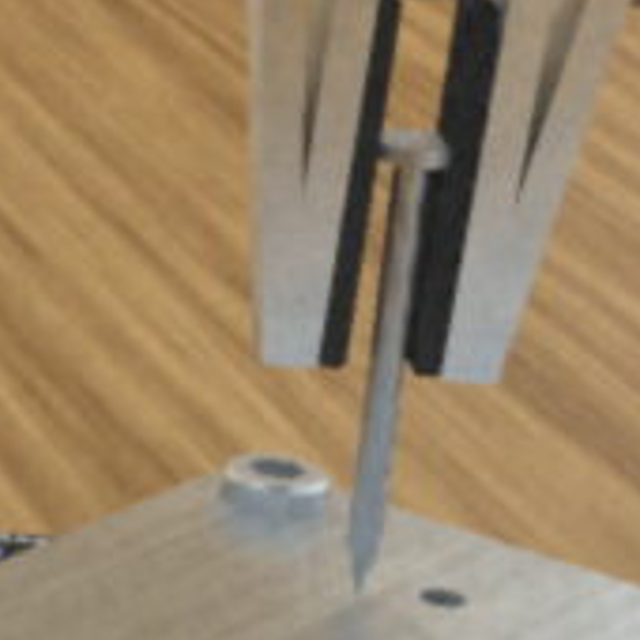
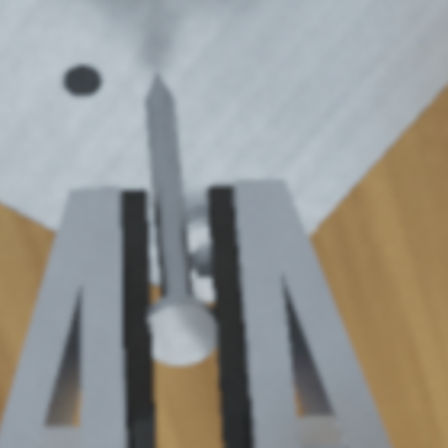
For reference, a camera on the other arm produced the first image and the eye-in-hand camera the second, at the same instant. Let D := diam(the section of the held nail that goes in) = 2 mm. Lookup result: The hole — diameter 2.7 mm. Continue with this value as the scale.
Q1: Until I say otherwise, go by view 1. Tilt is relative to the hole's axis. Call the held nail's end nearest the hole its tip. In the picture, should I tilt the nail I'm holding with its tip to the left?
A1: Yes
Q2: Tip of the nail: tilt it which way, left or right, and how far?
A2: 2° to the left
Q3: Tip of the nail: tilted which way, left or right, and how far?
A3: 2° to the right
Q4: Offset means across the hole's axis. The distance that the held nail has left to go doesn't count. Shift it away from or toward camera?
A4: Away
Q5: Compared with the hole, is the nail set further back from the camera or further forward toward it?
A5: Further forward
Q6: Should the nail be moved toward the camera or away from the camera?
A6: away from the camera
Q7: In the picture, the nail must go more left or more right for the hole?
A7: More right
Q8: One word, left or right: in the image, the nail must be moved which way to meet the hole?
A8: right
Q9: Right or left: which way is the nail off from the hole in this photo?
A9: It's off to the left.
